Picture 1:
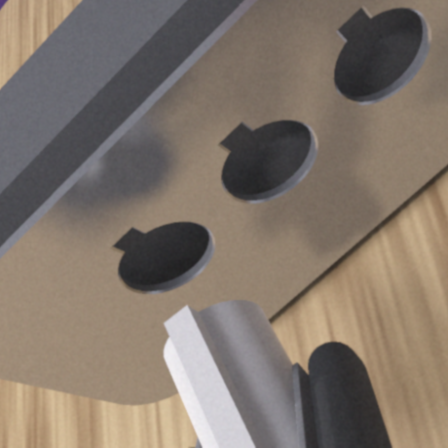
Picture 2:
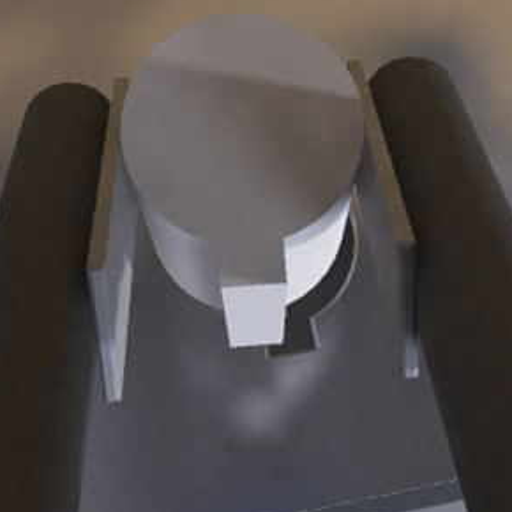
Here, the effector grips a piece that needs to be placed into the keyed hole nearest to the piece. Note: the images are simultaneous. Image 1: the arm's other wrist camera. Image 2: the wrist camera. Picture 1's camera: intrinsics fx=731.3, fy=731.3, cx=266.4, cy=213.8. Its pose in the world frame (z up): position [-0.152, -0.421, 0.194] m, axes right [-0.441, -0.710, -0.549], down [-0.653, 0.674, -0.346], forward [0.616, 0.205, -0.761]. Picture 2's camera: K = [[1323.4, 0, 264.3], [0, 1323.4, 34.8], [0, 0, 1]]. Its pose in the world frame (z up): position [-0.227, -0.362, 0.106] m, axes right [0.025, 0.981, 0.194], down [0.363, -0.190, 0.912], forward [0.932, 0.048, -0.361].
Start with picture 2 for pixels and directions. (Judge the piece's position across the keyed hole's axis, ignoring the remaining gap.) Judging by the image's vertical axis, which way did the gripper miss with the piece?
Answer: Down
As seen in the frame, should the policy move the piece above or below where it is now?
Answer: Above
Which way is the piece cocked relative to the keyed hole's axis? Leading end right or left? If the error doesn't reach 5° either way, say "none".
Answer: none
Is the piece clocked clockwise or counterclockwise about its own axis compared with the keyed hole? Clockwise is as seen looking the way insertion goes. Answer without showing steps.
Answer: Clockwise
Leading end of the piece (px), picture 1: x=215, y=336
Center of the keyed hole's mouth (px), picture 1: x=167, y=259
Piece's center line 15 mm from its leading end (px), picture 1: x=242, y=391
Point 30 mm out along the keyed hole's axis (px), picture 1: x=212, y=352
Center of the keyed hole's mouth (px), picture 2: x=270, y=241
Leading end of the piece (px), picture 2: x=247, y=215
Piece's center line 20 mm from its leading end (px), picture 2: x=244, y=172
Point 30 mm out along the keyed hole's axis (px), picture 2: x=271, y=188
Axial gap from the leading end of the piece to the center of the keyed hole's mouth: 29.1 mm
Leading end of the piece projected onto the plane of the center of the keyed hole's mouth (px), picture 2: x=249, y=263
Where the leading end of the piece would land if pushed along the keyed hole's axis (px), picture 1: x=170, y=246
